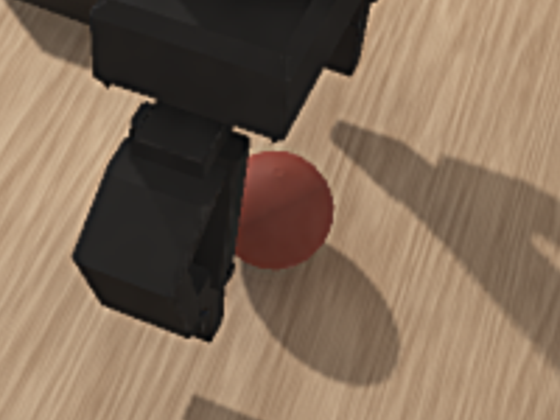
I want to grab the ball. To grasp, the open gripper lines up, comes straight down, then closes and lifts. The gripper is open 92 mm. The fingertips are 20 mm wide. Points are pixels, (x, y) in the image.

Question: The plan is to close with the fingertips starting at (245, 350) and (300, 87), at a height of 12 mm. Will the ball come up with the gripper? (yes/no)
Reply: yes
